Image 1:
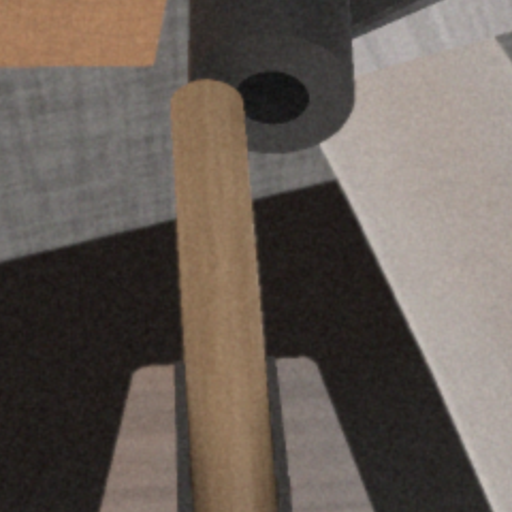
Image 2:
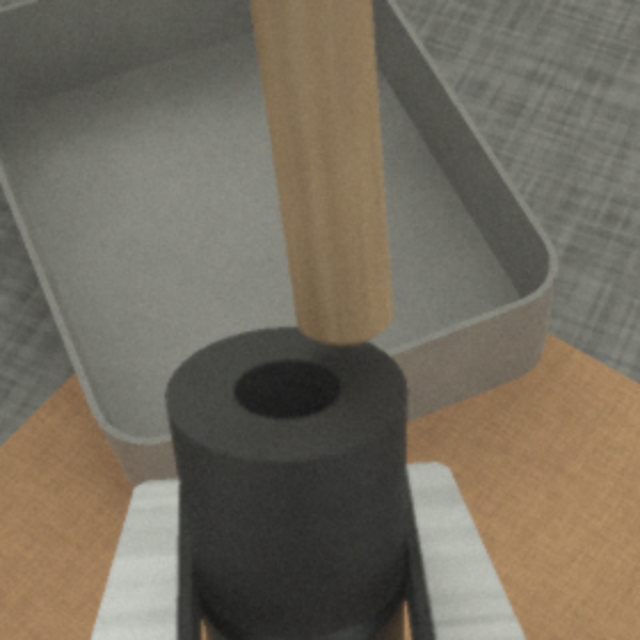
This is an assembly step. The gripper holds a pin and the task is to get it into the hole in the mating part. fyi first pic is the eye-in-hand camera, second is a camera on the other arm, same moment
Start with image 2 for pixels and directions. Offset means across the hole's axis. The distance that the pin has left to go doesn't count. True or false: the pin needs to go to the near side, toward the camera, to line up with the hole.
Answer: True
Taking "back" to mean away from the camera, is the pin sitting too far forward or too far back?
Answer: too far back
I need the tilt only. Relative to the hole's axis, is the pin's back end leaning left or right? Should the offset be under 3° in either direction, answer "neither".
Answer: Left
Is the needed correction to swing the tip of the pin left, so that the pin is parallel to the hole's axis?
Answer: Yes
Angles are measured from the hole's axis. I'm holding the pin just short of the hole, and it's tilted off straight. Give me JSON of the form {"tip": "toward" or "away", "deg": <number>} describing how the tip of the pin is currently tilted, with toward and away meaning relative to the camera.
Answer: {"tip": "away", "deg": 2}
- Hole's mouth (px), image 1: (272, 98)
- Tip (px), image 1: (206, 99)
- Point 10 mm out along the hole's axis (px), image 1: (274, 192)
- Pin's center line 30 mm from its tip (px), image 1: (229, 424)
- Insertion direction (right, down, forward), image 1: [-0.05, -0.93, 0.37]
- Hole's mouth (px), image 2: (287, 388)
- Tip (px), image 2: (345, 323)
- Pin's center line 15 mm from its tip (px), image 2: (319, 82)
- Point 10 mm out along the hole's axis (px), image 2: (275, 235)
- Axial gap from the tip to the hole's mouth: 2 mm
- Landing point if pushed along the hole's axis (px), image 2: (346, 347)
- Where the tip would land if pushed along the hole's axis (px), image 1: (206, 83)
